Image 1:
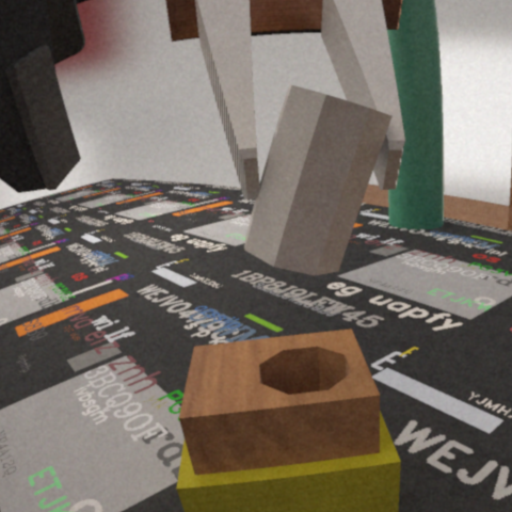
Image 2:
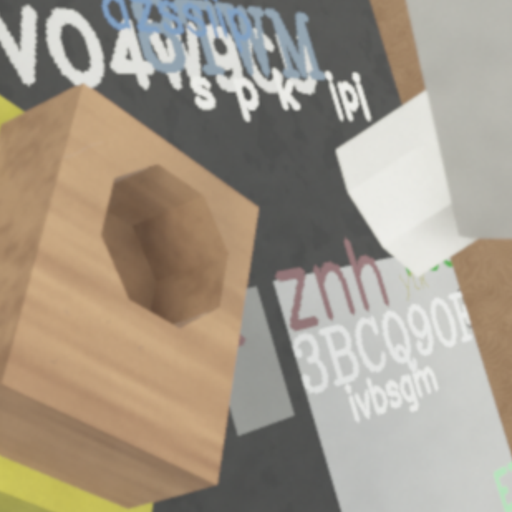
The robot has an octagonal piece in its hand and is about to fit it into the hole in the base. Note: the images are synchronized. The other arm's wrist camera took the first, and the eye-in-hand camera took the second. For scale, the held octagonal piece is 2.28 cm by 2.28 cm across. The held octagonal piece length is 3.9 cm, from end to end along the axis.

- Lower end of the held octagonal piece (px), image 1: [291, 253]
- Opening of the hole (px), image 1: [304, 368]
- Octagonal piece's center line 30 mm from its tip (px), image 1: [328, 134]
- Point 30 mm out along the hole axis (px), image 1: [296, 270]
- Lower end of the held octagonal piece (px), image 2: [384, 209]
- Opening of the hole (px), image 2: [168, 244]
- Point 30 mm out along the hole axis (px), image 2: [309, 187]
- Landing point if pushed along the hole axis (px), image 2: [207, 277]
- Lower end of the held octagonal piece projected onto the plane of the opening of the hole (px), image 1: [302, 385]

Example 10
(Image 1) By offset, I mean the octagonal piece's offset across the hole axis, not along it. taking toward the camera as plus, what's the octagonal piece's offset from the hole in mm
+9.3 mm

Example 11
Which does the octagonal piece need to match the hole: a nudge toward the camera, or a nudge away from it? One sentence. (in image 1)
It needs a nudge away from the camera.

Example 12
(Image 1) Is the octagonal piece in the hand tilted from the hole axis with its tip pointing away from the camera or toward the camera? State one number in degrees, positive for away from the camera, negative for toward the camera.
3.2

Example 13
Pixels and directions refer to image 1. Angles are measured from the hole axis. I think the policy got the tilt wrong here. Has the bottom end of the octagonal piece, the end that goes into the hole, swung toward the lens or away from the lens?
away

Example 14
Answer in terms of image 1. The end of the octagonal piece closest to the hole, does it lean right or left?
It leans left.

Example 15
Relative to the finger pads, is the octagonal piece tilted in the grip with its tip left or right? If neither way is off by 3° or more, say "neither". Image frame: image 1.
Left

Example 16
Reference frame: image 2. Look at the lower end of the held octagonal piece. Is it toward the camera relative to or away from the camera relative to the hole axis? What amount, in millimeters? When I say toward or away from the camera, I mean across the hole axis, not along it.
Away, 5.8 mm

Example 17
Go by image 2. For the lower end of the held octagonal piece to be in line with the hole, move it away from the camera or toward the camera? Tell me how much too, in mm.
Toward, 5.8 mm
